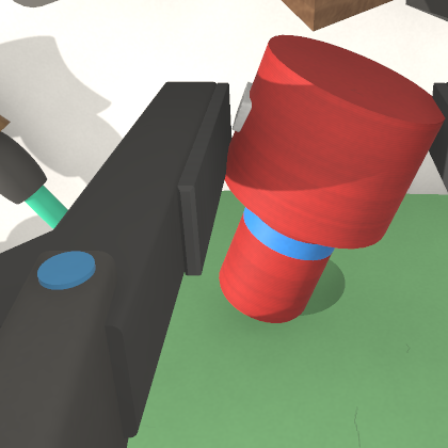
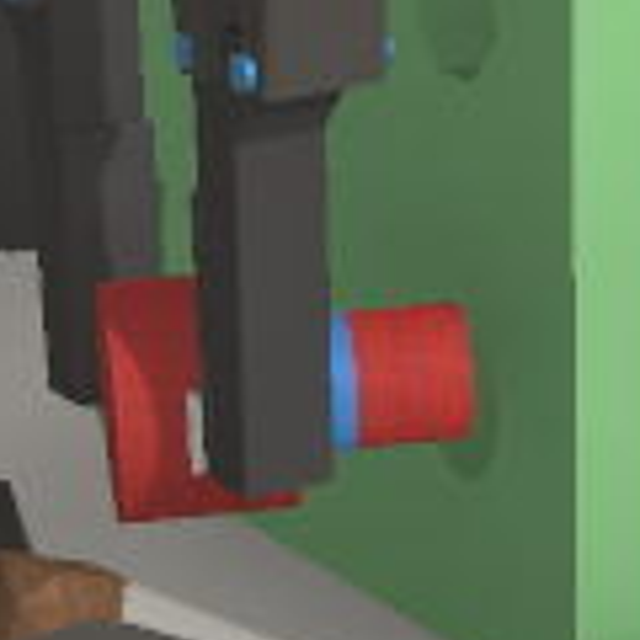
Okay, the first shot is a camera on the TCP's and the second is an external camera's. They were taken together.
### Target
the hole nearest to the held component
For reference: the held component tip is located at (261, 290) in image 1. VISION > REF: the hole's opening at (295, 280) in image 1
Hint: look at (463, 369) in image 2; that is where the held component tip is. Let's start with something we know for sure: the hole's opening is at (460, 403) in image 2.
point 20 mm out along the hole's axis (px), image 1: (297, 198)
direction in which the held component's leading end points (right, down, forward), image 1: [-0.36, 0.86, 0.36]
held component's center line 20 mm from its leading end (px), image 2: (312, 384)
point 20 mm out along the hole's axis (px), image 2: (326, 426)
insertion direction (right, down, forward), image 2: [0.90, -0.19, 0.39]
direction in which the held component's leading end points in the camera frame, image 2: [0.99, -0.10, 0.06]
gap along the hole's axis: 3.1 mm
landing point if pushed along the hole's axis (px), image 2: (483, 366)
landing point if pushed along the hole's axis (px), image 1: (261, 302)
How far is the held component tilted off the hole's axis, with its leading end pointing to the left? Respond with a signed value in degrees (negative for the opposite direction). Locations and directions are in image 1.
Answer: 20
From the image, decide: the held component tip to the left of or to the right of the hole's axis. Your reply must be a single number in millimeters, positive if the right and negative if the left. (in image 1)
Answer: -6.8
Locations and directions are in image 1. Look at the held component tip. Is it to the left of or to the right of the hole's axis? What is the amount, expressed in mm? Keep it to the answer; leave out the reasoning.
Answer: left, 6.8 mm
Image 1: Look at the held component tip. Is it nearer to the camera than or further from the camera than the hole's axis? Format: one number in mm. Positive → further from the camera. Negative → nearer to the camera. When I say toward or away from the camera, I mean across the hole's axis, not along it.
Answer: -6.6
